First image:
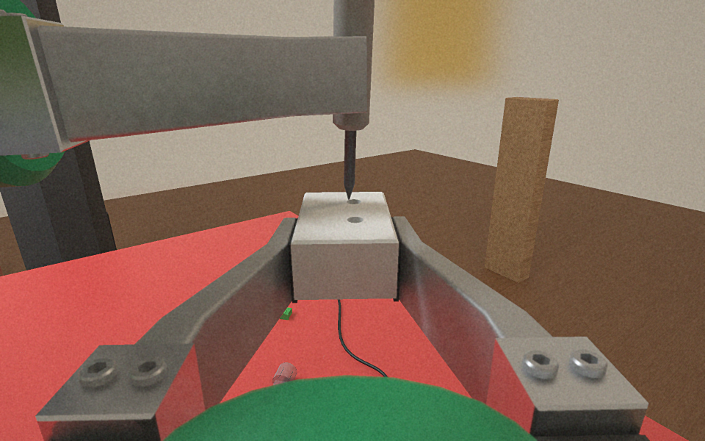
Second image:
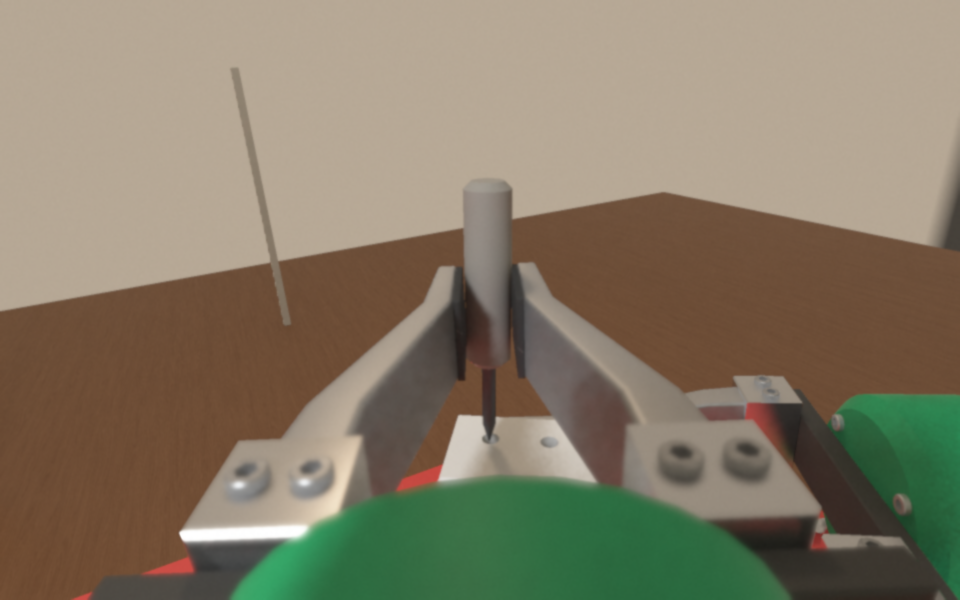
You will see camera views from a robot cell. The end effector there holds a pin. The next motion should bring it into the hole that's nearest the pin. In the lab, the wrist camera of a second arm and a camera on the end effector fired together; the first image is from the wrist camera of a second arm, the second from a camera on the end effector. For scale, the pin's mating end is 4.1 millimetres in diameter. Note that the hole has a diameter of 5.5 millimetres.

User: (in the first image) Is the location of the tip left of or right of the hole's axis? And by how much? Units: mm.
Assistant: Left, 1.9 mm
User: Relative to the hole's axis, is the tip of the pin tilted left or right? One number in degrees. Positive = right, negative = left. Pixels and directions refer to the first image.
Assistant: -2
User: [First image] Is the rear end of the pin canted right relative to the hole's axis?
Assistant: Yes
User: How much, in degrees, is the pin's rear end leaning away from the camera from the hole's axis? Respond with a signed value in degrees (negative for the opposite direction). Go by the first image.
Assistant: -1
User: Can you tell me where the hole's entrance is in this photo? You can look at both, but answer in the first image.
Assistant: (353, 201)
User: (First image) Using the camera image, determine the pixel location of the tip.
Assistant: (348, 199)
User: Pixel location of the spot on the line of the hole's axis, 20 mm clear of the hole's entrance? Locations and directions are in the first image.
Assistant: (353, 148)
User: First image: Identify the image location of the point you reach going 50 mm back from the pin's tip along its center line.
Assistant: (352, 54)
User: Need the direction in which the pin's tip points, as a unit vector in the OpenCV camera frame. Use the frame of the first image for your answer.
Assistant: [-0.03, 0.92, 0.39]
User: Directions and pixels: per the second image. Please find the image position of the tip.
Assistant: (489, 440)
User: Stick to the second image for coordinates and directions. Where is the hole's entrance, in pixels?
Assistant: (490, 438)
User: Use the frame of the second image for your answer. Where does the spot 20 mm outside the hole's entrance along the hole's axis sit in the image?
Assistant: (488, 382)
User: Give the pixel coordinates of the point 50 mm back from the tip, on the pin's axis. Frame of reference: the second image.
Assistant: (488, 284)
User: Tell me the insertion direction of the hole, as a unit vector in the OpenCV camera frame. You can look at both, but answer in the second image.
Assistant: [0.03, 0.93, 0.37]
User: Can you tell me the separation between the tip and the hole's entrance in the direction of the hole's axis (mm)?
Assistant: 0.8 mm
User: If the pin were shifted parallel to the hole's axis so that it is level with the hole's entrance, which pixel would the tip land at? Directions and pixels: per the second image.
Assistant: (489, 442)
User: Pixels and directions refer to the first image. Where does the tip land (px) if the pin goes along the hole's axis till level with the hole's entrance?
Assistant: (348, 201)
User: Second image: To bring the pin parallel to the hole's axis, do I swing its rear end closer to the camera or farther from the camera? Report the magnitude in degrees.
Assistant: Closer, 2°
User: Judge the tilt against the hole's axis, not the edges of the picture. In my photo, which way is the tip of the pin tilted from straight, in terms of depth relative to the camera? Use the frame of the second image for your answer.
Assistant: Toward the camera
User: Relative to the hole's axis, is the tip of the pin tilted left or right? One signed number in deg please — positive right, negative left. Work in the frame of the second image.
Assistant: -1
